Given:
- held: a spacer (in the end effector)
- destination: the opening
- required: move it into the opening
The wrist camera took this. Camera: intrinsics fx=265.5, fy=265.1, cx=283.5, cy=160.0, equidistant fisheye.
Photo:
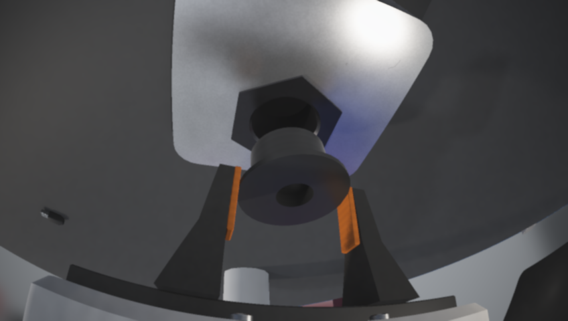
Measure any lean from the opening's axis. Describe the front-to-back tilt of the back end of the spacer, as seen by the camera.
Leaning toward the camera
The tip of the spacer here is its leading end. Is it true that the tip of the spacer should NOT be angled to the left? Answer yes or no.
yes
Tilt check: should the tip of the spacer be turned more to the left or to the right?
right
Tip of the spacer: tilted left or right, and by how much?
Left by 3.9°
